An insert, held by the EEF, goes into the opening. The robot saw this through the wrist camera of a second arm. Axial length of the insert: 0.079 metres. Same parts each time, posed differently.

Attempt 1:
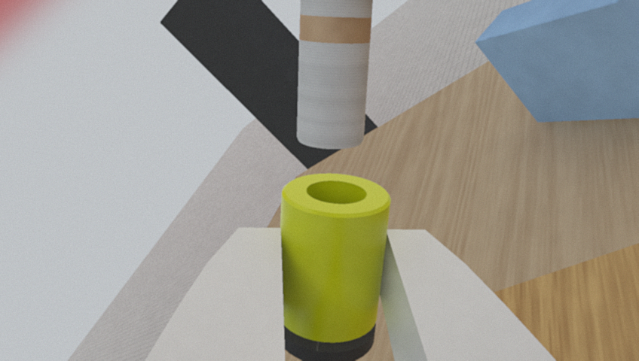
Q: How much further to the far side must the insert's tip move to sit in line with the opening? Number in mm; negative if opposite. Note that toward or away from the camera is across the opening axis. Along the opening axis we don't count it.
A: +5
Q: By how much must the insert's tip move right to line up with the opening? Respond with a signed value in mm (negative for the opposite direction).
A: +1
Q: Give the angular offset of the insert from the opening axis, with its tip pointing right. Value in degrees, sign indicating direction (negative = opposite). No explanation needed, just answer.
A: +1
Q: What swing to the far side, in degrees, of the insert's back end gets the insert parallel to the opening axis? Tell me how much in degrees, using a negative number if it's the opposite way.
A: -2
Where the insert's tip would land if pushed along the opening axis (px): [325, 205]

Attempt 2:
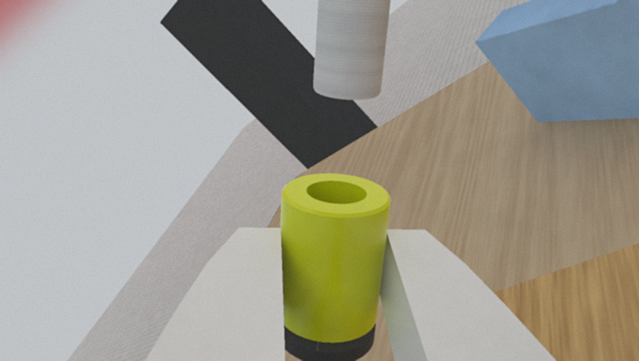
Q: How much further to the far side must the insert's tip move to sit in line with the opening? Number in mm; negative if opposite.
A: +4
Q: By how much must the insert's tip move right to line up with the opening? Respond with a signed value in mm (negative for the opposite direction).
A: 0
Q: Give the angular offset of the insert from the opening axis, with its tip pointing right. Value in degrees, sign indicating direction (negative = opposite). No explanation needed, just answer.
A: 0
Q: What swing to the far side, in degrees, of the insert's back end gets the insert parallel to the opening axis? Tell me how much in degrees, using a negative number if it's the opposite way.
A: +2
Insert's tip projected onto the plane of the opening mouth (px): [337, 202]

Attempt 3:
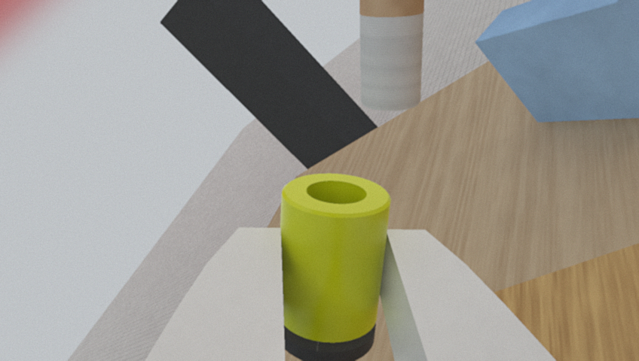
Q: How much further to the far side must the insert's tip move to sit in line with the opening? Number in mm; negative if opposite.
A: -5
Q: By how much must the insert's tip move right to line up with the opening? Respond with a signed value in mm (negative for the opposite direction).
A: -6
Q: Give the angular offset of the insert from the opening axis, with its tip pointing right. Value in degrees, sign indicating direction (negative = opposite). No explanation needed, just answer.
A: +6
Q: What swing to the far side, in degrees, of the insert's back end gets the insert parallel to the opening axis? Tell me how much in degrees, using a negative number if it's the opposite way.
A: +4
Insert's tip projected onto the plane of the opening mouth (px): [381, 182]

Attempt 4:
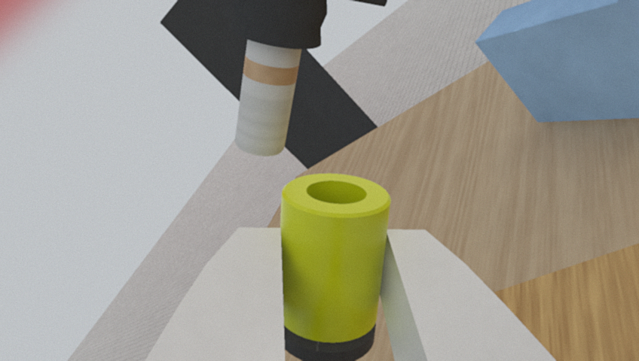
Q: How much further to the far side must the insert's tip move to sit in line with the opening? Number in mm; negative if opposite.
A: -17
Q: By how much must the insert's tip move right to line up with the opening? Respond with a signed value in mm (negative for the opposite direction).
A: +12
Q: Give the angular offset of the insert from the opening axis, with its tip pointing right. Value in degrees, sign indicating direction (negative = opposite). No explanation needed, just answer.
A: -7
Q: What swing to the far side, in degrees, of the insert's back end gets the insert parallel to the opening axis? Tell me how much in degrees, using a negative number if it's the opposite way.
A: +7
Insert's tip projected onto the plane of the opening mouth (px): [259, 150]

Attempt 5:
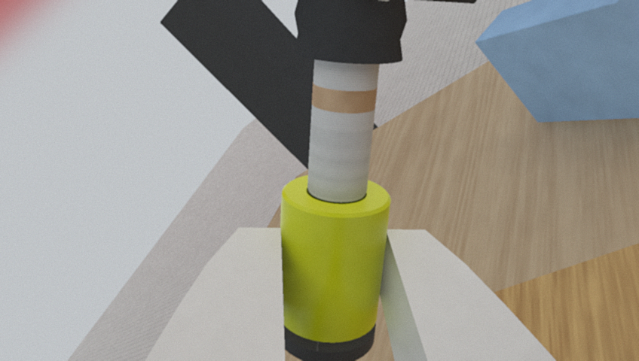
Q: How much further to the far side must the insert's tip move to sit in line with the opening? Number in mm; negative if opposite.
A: 0
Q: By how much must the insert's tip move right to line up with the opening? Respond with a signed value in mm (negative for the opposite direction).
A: 0
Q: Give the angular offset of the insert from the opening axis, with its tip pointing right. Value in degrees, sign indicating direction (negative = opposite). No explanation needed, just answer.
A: 0
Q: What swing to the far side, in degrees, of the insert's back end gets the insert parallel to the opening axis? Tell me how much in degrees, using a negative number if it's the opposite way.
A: 0
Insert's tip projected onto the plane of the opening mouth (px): [336, 191]

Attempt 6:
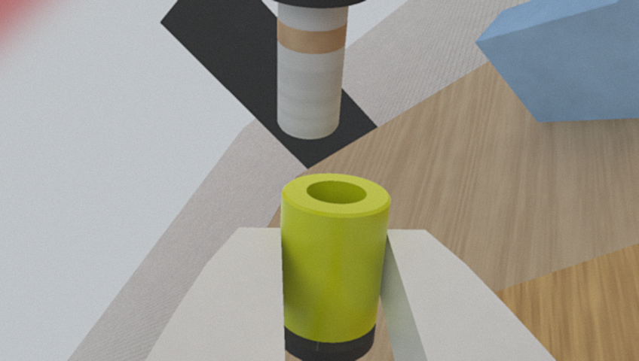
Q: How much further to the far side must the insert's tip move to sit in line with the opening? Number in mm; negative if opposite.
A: -2
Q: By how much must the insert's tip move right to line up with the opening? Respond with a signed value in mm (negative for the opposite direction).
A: +4
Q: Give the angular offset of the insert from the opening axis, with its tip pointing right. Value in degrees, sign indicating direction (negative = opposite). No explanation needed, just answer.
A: 0
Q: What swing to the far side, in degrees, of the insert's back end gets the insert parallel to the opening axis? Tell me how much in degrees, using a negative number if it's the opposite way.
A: +18
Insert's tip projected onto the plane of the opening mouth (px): [304, 185]

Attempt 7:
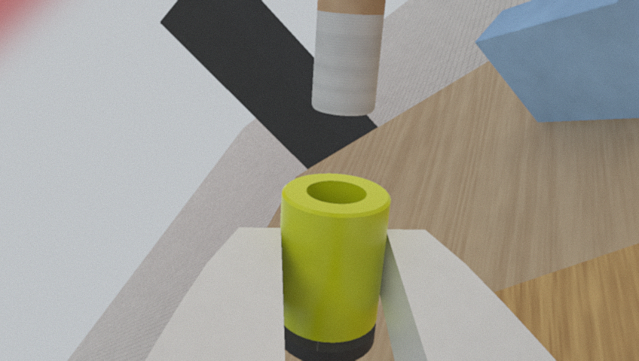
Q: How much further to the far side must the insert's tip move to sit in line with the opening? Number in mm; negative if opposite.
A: 0
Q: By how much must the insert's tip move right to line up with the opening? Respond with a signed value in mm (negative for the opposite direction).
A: 0
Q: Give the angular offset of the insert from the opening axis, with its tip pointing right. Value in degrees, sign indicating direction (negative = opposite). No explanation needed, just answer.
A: 0
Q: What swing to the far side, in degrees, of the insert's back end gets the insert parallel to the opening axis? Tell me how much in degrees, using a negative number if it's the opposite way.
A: 0
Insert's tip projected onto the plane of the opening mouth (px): [336, 191]

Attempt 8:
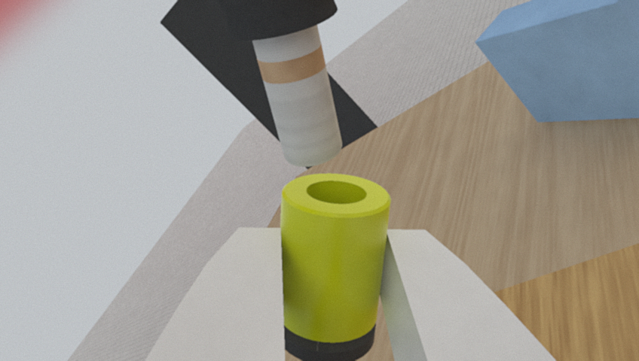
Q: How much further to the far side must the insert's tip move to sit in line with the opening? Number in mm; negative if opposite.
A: -2
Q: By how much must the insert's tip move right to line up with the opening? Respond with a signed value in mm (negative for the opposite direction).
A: +4
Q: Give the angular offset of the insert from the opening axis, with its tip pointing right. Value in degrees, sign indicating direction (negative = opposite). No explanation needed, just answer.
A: +15
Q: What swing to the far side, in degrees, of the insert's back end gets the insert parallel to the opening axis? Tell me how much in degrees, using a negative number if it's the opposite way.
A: +11
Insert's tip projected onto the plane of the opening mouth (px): [311, 184]
